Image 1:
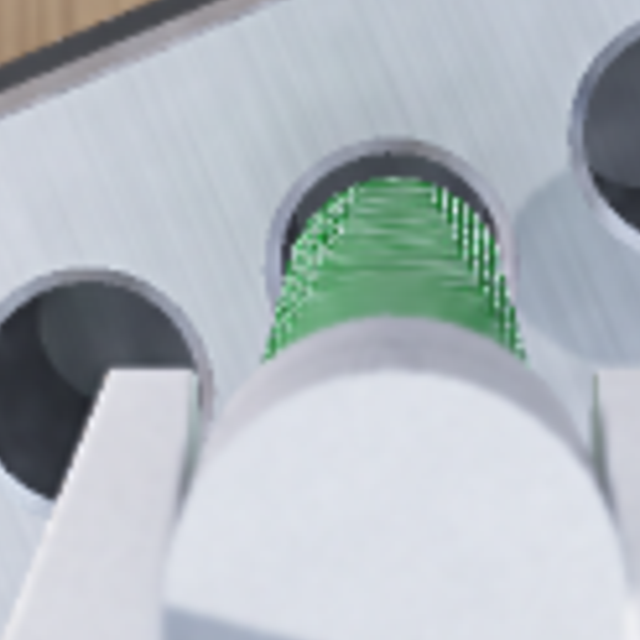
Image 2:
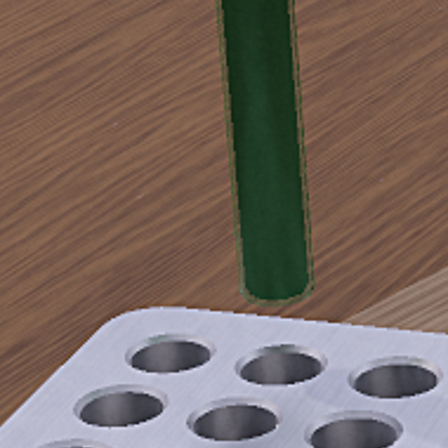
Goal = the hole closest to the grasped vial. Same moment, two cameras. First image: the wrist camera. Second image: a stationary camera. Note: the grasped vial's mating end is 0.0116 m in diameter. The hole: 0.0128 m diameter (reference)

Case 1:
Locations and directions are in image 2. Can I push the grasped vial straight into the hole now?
Yes. It's lined up and straight, so slide it straight in.
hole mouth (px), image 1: [391, 266]
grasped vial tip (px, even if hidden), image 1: [395, 285]
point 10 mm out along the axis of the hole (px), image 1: [392, 286]
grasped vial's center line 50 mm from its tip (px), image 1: [395, 424]
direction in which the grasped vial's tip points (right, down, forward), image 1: [0.00, 0.06, 1.00]
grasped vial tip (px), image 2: [277, 293]
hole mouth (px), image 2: [281, 364]
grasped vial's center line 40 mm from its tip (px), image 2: [258, 47]
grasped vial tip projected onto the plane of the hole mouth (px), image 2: [283, 364]
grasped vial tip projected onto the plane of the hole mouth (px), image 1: [394, 260]

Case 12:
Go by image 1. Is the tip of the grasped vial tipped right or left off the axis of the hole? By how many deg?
right, 0.2°
